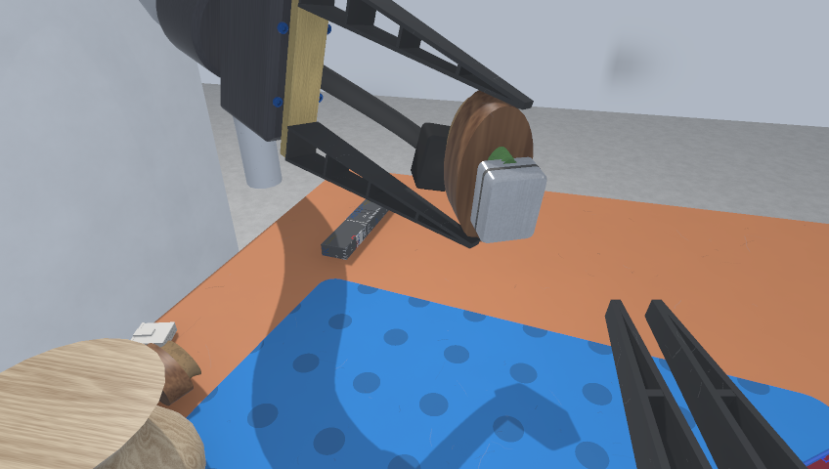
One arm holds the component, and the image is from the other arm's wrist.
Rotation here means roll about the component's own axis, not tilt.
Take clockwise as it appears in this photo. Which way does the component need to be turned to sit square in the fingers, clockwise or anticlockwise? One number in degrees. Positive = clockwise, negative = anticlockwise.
12
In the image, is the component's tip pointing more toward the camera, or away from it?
toward
